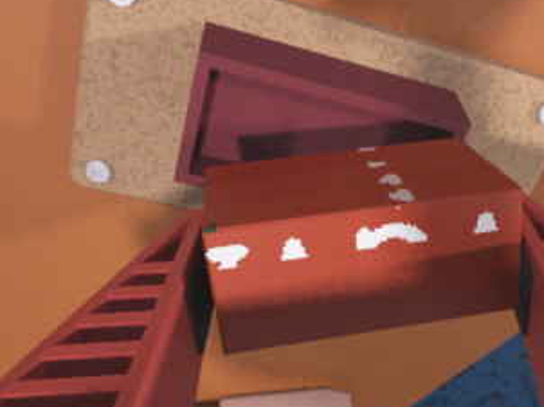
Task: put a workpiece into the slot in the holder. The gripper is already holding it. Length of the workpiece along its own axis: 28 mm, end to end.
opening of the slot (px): [322, 153]
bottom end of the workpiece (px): [340, 202]
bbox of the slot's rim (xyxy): [188, 67, 455, 223]
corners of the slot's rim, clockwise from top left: [210, 67], [455, 132], [415, 223], [188, 173]
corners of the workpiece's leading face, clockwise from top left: [206, 166], [457, 136], [459, 235], [223, 268]
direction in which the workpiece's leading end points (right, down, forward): [-0.20, -0.39, 0.90]
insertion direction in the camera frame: [-0.11, -0.60, 0.80]
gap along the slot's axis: 13.6 mm
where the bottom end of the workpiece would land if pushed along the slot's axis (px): [334, 161]
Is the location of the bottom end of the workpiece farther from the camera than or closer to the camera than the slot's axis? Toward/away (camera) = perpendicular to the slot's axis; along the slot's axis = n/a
farther
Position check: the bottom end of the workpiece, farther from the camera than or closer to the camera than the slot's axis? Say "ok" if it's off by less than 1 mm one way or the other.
farther
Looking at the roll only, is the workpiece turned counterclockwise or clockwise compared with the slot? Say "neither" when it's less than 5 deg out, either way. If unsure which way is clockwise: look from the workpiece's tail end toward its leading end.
counterclockwise
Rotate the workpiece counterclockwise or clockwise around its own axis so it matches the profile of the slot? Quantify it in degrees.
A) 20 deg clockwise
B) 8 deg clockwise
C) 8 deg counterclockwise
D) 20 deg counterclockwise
A
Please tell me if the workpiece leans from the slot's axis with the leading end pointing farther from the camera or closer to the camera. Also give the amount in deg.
13 deg farther
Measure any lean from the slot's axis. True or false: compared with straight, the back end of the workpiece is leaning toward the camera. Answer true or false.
true
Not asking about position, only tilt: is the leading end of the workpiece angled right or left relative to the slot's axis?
left
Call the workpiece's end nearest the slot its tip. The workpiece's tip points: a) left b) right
a
